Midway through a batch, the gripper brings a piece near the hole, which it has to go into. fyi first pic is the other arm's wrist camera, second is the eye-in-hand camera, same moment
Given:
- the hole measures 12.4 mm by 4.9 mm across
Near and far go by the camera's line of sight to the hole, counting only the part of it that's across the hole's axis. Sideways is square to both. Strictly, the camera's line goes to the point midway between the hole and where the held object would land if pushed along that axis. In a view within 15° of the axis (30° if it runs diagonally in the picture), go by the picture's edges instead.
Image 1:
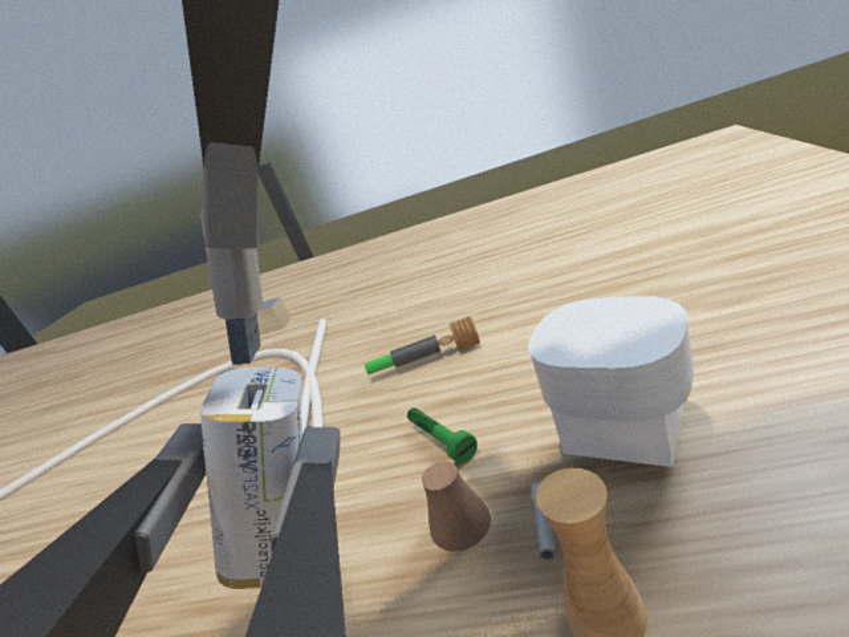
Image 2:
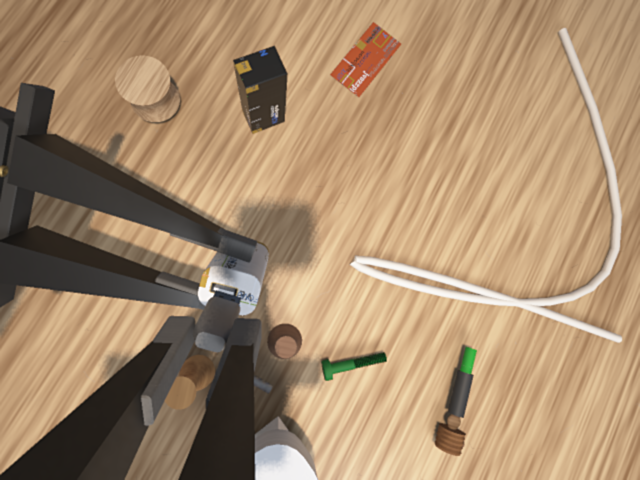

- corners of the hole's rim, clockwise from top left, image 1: (247, 384), (266, 384), (259, 408), (238, 408)
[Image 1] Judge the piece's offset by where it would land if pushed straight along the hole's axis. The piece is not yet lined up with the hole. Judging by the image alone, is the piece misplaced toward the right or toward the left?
Toward the left
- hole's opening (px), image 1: (253, 396)
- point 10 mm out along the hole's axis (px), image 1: (251, 360)
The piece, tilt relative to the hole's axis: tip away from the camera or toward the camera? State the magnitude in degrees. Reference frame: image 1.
toward, 2°
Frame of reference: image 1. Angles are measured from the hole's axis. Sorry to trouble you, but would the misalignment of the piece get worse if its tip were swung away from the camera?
No
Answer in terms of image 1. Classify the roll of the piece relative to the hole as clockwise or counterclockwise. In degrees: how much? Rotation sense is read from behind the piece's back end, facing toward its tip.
clockwise, 4°
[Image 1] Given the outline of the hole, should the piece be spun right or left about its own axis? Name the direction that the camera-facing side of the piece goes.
right
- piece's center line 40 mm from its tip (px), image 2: (210, 340)
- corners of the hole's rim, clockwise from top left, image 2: (212, 282), (237, 288), (235, 297), (209, 291)
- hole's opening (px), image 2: (223, 290)
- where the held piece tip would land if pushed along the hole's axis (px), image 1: (249, 390)
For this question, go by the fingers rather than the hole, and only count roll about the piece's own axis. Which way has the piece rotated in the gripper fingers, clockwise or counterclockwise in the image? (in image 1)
Clockwise
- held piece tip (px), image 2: (227, 298)
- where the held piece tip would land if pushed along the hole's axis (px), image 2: (231, 289)
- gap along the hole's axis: 9.9 mm
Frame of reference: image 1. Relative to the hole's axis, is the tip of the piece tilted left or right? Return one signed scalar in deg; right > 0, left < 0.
4
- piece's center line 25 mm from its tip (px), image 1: (233, 257)
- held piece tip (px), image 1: (247, 355)
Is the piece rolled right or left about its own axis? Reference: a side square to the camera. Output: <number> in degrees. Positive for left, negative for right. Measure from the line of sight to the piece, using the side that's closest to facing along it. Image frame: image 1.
16
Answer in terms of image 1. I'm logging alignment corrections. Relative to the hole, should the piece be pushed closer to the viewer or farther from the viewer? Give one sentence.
It should be pushed closer to the viewer.
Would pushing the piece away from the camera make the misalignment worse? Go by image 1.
Yes
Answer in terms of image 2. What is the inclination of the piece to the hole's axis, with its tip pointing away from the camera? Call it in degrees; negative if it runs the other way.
5
